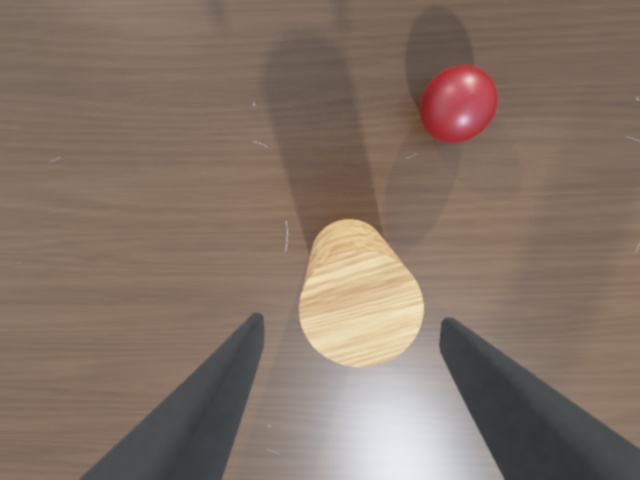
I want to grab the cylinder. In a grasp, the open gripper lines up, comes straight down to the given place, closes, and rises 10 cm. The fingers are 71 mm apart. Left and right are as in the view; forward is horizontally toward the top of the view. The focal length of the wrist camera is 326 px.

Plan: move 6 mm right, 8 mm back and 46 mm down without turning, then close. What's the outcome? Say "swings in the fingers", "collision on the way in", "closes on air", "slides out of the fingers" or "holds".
holds

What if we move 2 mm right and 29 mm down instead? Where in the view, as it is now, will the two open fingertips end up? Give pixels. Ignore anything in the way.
(280, 301) and (425, 305)

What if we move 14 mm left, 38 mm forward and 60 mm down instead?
(258, 217) and (385, 219)
